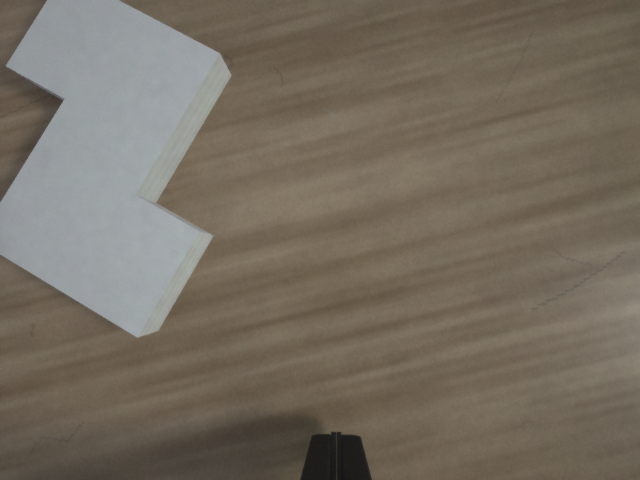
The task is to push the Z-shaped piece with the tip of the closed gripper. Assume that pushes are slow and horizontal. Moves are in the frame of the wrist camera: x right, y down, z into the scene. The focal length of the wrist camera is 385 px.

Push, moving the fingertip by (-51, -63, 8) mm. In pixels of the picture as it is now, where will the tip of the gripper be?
(142, 192)

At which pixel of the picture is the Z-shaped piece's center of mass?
(112, 152)

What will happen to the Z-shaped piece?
It slides along with almost no turn.

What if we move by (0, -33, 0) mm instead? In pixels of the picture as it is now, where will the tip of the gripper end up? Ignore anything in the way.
(336, 312)

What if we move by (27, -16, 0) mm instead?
(447, 379)
